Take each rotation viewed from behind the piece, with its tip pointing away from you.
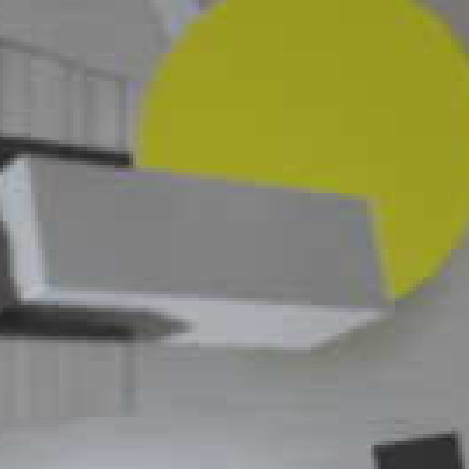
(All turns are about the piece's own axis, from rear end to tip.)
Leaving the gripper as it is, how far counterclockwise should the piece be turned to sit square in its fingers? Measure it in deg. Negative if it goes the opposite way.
-14
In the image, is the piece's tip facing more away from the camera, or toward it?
Away
